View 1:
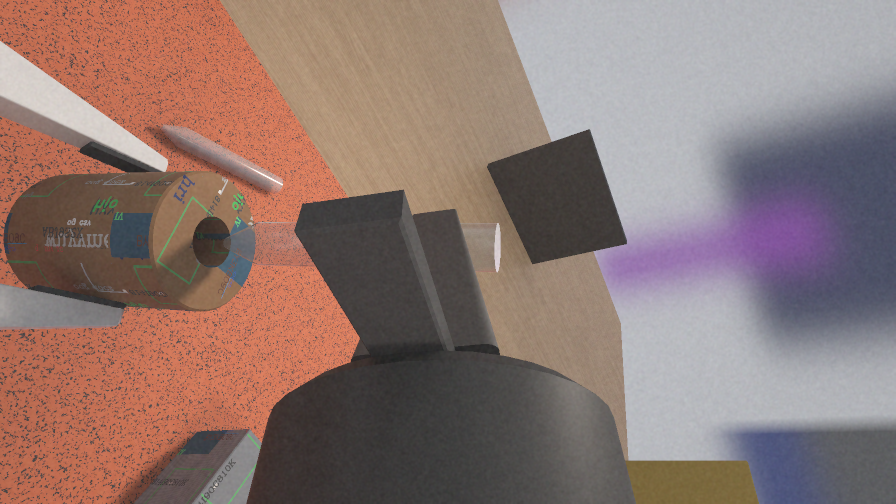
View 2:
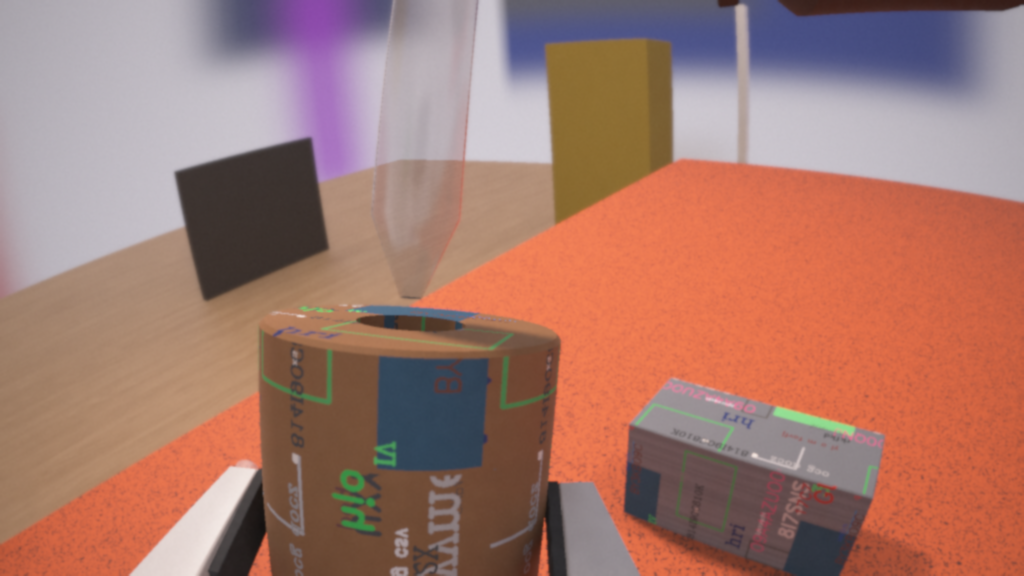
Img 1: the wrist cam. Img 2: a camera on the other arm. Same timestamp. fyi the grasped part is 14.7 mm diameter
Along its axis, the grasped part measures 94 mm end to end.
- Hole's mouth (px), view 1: [212, 242]
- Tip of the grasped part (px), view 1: [227, 243]
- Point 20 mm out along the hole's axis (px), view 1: [263, 243]
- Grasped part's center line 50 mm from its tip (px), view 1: [359, 245]
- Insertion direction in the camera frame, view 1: [-0.97, -0.02, 0.25]
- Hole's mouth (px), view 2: [411, 322]
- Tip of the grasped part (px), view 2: [410, 297]
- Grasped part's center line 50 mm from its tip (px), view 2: [435, 8]
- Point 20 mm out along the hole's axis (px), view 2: [419, 197]
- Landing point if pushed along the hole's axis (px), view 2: [409, 320]
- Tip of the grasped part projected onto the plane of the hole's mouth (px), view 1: [218, 242]

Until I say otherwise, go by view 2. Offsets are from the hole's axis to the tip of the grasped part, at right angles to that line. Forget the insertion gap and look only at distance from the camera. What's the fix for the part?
Move it toward the camera.

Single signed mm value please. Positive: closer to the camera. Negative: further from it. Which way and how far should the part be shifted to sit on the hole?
2.6

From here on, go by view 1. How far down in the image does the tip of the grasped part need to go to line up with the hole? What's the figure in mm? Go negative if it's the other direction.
-0.2
